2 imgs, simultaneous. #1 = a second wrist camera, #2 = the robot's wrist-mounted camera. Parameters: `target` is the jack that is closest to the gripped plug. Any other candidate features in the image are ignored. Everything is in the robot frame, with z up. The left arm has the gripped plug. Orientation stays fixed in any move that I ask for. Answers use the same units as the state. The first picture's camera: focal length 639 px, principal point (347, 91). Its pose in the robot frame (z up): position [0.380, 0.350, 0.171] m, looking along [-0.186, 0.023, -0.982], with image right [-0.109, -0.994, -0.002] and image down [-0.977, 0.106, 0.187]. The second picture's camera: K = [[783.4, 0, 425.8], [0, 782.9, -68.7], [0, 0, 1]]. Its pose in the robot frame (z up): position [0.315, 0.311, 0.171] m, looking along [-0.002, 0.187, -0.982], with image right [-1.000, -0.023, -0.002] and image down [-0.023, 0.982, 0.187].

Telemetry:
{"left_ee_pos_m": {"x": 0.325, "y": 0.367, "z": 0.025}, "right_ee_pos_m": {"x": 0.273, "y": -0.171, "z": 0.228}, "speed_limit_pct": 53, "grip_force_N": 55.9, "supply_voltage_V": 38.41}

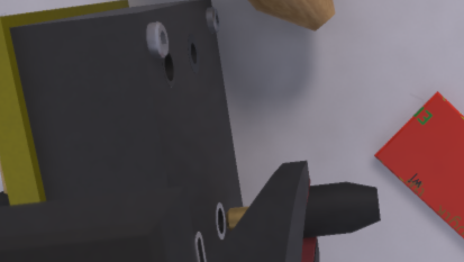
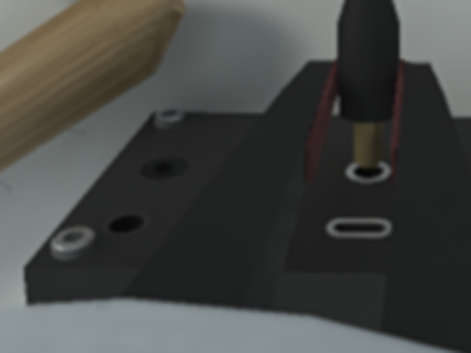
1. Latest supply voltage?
38.41 V

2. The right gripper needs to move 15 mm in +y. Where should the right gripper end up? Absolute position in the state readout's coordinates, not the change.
{"x": 0.273, "y": -0.156, "z": 0.228}

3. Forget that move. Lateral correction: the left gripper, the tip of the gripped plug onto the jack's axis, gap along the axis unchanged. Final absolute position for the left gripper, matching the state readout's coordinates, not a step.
{"x": 0.325, "y": 0.367, "z": 0.025}
